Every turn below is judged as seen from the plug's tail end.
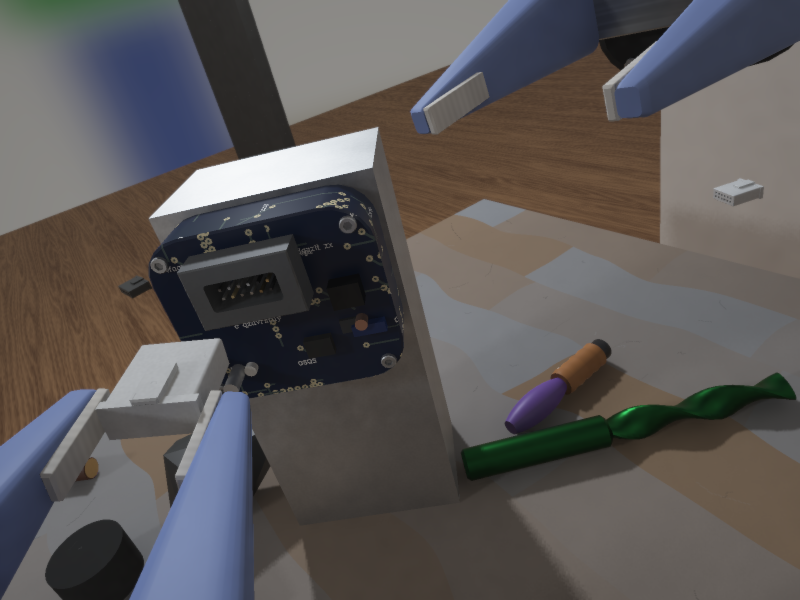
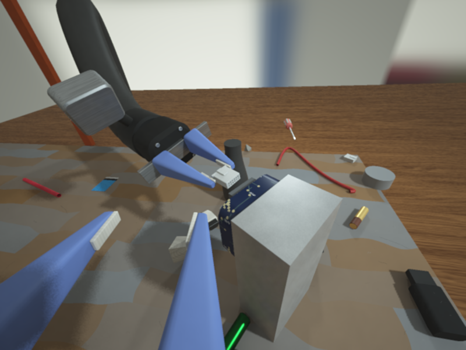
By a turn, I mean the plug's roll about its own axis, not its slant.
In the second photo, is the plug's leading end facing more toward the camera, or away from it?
toward
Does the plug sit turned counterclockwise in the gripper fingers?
yes
